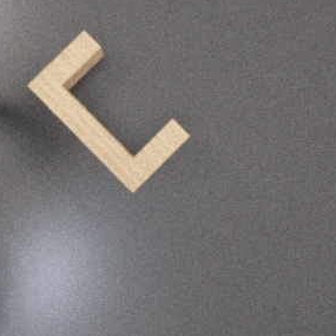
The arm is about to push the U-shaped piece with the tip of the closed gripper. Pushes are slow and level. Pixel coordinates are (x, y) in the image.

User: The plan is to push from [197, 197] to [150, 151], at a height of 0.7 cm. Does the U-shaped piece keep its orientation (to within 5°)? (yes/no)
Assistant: yes
